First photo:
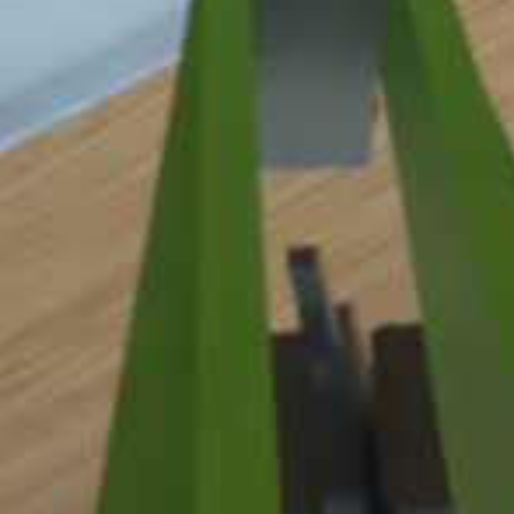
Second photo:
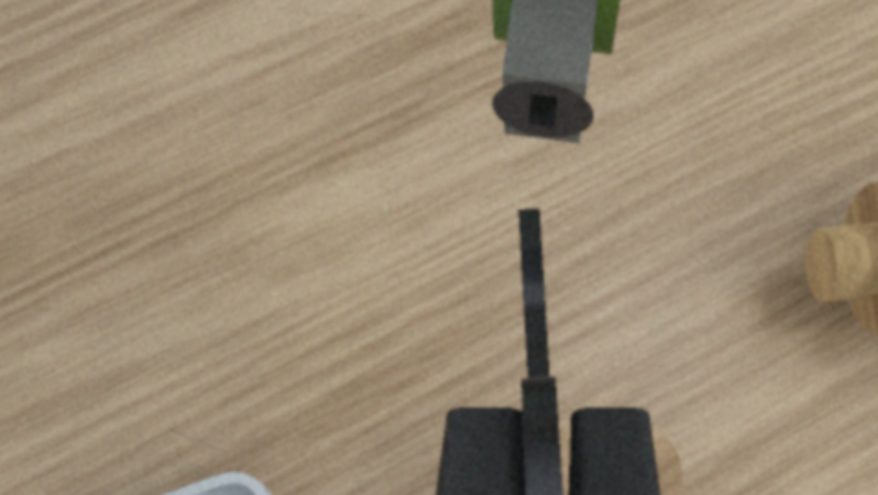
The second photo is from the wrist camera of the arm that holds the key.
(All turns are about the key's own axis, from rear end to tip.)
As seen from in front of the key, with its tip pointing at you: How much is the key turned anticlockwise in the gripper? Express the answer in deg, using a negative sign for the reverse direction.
-1

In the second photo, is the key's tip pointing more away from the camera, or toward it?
Away

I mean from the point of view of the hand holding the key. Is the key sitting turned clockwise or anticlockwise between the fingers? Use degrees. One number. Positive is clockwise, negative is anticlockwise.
-1
